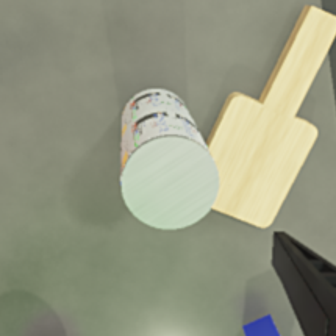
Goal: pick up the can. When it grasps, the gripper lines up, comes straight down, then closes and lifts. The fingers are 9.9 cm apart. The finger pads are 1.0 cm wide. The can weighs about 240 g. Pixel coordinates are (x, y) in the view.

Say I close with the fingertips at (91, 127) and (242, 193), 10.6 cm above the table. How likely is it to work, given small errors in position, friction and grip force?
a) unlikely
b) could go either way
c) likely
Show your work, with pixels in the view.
Way in: clear.
The fingers overlap it by 2.8 cm from their tips.
Width at the pads: 5.2 cm
Once gripped, the pads press on it head-on.
Weight: about 240 g
Center of mass: (161, 146), 0.3 cm horizontally from the middle of where it's gripped
The pads can hold that.
Answer: c
